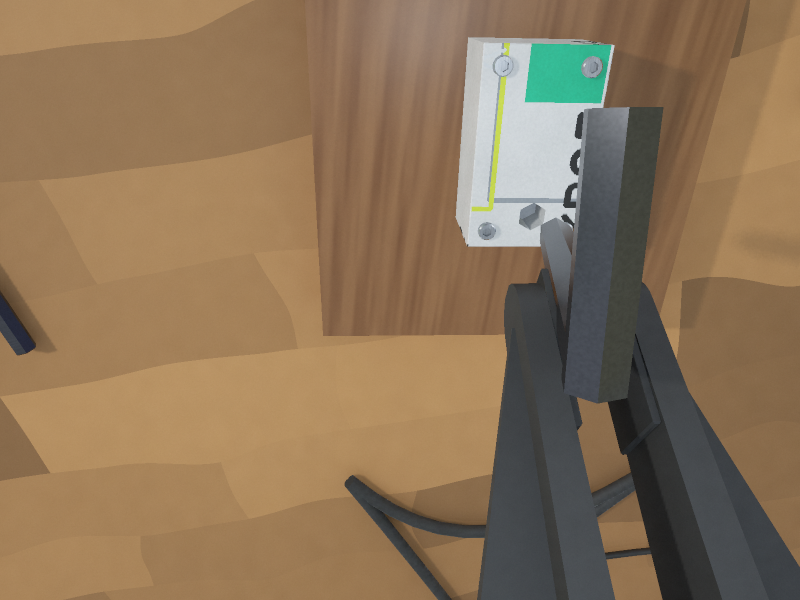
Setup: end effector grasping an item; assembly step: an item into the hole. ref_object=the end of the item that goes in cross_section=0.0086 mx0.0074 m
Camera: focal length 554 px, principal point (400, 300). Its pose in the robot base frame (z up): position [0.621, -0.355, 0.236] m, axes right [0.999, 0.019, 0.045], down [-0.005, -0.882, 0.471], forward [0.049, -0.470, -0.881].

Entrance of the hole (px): (532, 216)
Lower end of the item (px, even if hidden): (554, 233)
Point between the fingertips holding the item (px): (567, 290)
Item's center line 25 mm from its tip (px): (561, 253)
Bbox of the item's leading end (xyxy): [541, 220, 567, 246]
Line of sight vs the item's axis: 11°
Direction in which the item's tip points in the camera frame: [0.20, -0.30, 0.93]
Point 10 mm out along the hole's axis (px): (540, 228)
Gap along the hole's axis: 24.6 mm
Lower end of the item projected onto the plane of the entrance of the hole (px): (530, 203)
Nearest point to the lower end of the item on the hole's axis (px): (555, 247)
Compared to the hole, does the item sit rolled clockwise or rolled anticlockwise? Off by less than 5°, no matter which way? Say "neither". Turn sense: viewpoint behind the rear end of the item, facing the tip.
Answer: neither
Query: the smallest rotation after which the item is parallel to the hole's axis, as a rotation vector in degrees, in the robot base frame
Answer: [10, 14, 0]
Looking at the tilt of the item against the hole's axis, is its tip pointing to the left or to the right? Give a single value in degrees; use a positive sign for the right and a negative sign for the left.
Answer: 14
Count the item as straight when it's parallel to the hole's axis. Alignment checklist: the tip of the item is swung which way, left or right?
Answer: right
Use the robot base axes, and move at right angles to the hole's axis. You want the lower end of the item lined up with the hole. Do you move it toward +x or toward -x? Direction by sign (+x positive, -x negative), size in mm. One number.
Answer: 0.9
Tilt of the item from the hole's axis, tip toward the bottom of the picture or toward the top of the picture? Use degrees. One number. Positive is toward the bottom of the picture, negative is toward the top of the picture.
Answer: 10
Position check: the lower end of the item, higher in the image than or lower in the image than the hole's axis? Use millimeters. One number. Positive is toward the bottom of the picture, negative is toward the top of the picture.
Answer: -4.2
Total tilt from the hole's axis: 17°
